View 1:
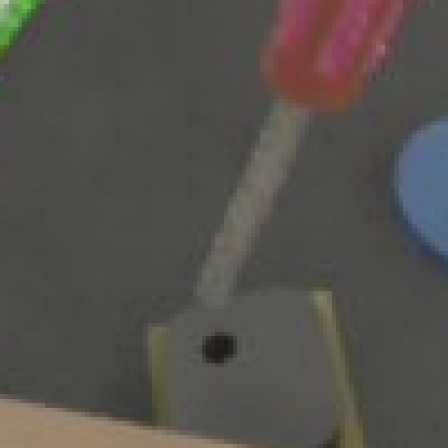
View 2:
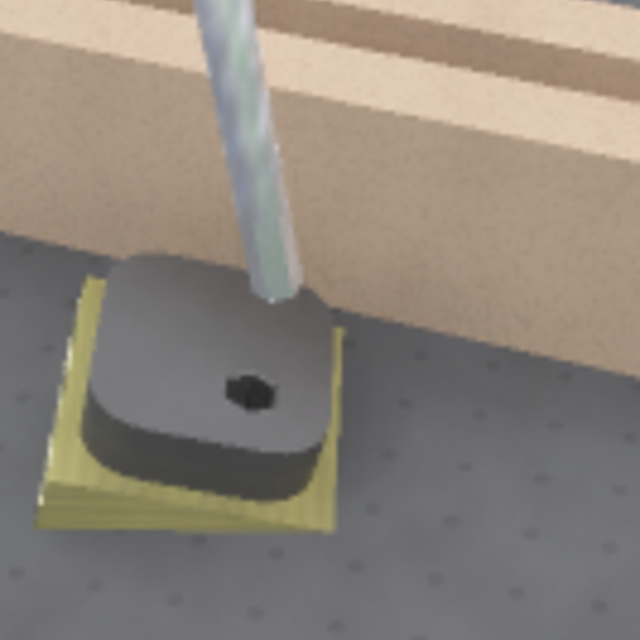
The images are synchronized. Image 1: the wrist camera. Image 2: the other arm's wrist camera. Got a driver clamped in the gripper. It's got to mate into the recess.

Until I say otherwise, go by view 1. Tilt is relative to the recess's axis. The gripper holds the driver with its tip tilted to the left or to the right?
The tip is tilted to the left.
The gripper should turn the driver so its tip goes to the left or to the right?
So the tip goes to the right.
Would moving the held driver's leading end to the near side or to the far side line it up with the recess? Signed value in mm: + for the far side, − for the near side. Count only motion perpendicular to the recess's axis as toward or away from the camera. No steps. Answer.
0.1
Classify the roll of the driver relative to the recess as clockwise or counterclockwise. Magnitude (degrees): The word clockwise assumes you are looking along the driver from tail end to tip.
Hard to tell from this view: probably between 24° clockwise and 11° counterclockwise. A closer look or another angle would help.
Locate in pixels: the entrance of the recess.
[218, 347]
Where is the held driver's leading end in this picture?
[210, 295]
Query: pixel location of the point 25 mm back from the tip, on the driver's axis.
[257, 190]
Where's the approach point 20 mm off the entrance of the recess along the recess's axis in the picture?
[207, 273]
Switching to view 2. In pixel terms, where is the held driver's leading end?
[278, 289]
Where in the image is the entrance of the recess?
[251, 391]
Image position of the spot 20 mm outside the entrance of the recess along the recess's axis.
[289, 245]
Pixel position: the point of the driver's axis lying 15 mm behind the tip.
[253, 163]
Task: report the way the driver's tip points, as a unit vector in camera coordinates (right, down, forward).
[0.10, 0.66, 0.74]
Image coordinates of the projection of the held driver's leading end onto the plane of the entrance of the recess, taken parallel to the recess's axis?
[251, 390]
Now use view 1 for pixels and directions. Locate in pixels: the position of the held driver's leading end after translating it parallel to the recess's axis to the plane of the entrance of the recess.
[218, 348]
